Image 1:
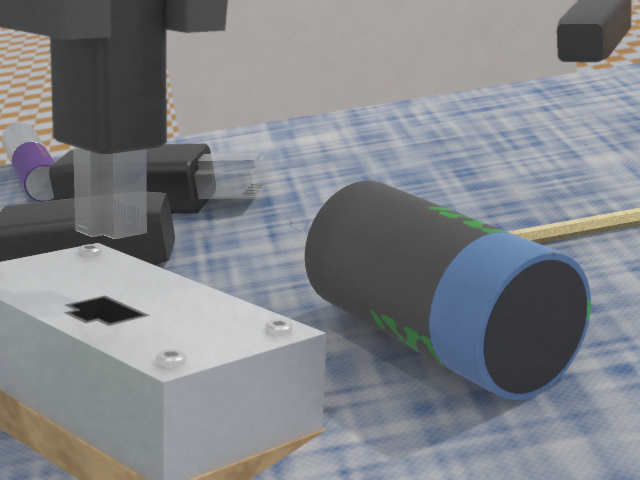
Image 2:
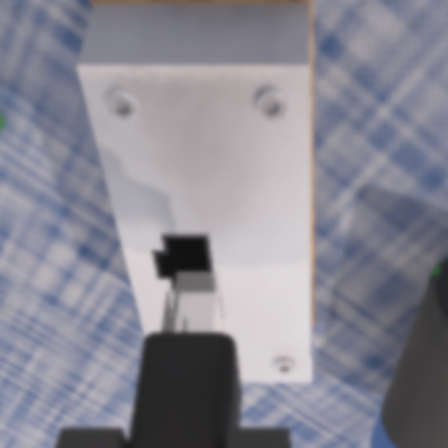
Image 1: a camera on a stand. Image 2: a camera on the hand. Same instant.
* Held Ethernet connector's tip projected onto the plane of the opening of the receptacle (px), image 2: (207, 247)
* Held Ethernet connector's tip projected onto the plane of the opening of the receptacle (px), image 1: (111, 300)
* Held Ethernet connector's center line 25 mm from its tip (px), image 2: (189, 416)
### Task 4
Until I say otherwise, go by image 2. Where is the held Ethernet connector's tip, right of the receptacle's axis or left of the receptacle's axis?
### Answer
Right
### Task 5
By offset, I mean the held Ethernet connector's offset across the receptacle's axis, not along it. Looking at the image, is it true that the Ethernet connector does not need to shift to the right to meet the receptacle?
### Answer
Yes
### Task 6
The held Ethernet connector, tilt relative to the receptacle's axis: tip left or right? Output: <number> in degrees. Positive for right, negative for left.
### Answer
0.2
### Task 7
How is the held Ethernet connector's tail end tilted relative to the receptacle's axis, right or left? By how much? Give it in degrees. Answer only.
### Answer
Left, 0.2°
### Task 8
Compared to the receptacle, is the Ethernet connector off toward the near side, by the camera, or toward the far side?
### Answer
Toward the near side, 5 mm.
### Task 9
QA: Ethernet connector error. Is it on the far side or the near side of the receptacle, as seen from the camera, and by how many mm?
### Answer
Near side, 5 mm
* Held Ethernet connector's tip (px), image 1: (111, 229)
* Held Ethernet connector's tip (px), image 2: (202, 299)
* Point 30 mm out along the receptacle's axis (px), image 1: (104, 135)
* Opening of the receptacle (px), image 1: (106, 310)
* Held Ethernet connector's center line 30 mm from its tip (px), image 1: (108, 52)
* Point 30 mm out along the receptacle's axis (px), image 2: (174, 393)
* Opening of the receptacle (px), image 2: (189, 264)
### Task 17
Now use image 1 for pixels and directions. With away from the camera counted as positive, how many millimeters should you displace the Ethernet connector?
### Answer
-5 mm
